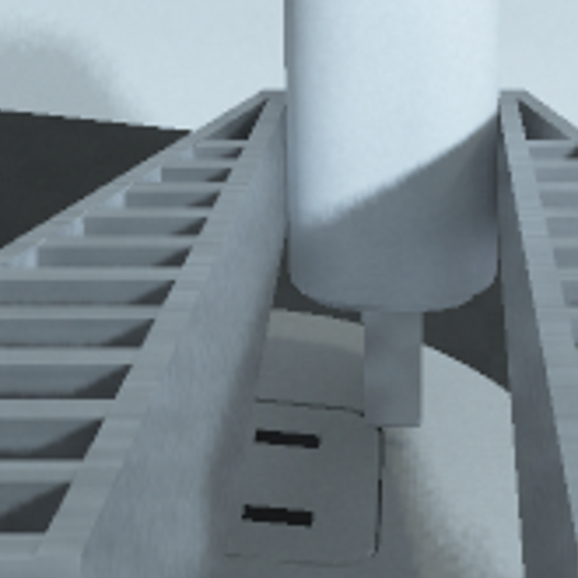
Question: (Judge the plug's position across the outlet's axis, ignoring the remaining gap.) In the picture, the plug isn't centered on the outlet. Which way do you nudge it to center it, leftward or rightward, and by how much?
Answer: Leftward, 11.2 mm
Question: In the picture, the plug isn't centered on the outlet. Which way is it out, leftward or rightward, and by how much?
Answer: Rightward, 11.2 mm
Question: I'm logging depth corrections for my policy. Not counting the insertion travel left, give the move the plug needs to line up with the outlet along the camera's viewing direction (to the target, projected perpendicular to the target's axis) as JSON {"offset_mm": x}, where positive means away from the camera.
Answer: {"offset_mm": -14.7}
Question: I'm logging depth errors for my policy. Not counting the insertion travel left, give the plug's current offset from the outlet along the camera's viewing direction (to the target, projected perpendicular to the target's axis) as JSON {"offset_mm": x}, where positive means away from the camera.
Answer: {"offset_mm": 14.7}
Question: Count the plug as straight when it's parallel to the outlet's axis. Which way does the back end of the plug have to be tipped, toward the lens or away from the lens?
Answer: Toward the lens
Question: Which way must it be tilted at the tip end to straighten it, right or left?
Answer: left
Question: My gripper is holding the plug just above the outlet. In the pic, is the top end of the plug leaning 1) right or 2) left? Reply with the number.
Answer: 2
